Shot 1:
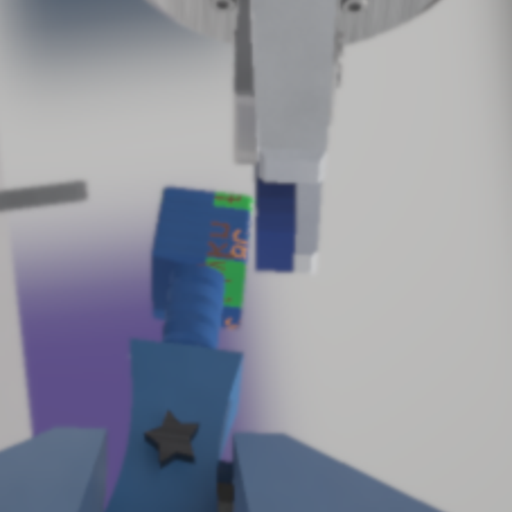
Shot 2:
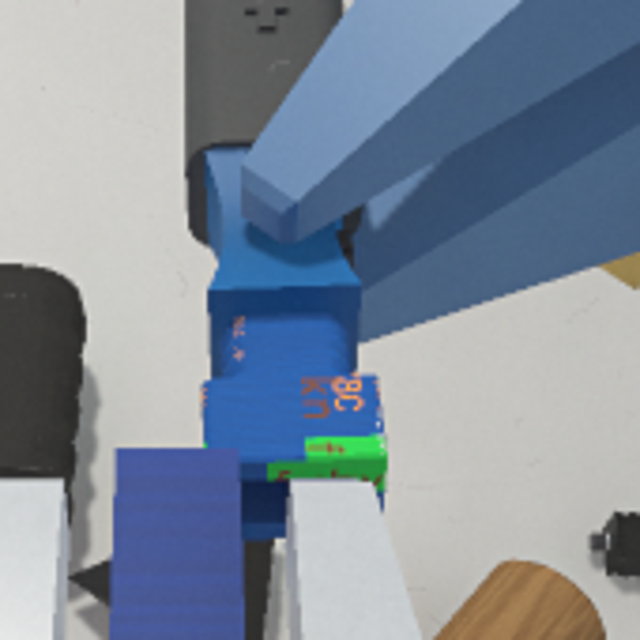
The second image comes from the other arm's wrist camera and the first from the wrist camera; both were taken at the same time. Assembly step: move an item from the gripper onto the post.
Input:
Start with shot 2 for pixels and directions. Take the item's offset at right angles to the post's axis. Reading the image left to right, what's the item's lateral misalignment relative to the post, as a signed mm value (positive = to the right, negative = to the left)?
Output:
+10 mm
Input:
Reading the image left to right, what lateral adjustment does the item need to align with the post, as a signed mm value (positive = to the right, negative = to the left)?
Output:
-10 mm
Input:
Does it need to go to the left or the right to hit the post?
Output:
left
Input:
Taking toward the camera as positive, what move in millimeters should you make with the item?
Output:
9 mm
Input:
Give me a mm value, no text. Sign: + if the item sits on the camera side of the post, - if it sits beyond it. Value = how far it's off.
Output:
-9
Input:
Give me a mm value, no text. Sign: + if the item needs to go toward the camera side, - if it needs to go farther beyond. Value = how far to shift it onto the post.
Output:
9
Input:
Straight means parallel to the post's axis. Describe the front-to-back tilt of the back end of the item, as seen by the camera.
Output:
Leaning away from the camera
